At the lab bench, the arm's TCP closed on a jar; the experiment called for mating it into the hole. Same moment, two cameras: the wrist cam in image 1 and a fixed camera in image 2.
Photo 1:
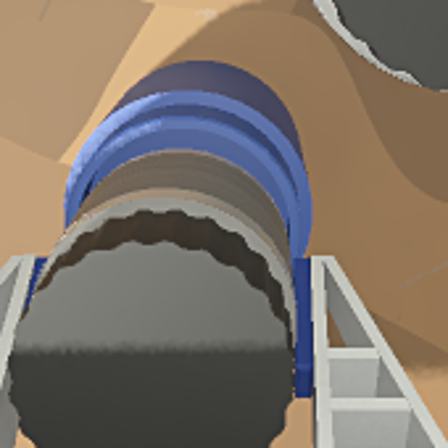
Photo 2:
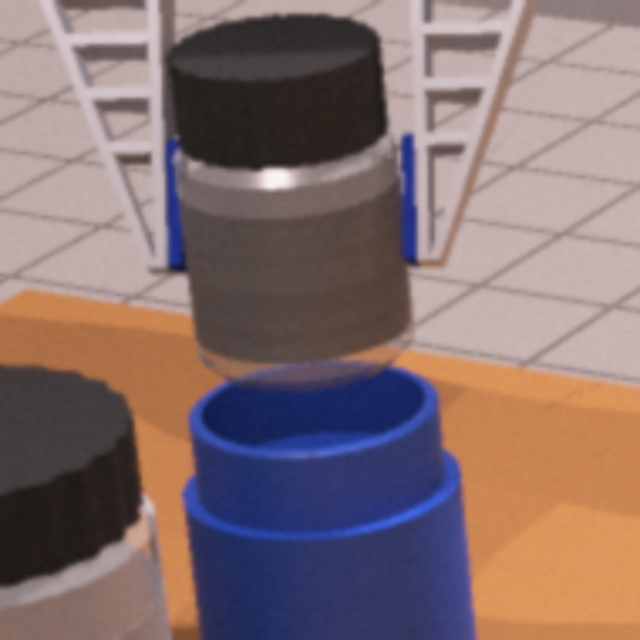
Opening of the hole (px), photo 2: x=313, y=405
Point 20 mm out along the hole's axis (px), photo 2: x=298, y=264
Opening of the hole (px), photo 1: x=183, y=233
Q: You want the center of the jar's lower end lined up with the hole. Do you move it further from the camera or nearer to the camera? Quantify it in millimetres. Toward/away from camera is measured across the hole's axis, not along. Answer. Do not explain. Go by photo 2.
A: Nearer, 1 mm
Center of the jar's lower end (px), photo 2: x=307, y=355
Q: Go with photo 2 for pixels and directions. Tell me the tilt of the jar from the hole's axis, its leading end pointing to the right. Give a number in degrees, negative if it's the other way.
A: 0
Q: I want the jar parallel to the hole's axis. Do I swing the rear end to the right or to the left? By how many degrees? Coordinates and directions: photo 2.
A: 0 degrees
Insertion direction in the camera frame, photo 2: [0.05, 0.89, 0.46]
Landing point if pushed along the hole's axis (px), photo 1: x=185, y=236
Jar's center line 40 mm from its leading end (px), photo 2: x=275, y=65
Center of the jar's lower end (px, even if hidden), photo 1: x=181, y=251
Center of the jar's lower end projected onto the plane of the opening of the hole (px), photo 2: x=312, y=404
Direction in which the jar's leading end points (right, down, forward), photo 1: [-0.03, -0.23, 0.97]
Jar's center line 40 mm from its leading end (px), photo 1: x=154, y=368
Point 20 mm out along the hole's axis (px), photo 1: x=173, y=277
